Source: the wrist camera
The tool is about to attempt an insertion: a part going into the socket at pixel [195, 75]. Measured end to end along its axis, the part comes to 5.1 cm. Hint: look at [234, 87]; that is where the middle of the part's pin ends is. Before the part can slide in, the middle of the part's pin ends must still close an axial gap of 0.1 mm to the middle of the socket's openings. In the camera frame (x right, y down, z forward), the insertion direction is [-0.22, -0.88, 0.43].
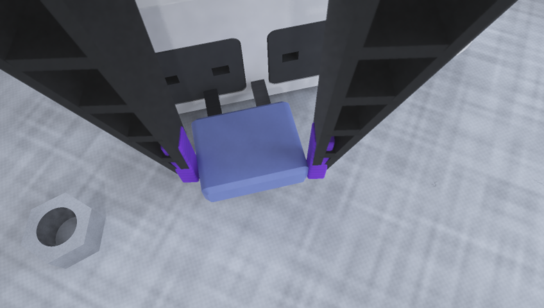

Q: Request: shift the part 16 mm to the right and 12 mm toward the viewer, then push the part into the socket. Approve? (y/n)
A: No. That move goes the wrong way. Shift the part 16 mm to the left and 12 mm toward the viewer. Then guide it straight in.
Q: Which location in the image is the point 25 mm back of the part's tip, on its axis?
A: [244, 132]
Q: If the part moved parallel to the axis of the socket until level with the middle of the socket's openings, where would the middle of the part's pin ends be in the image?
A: [234, 86]
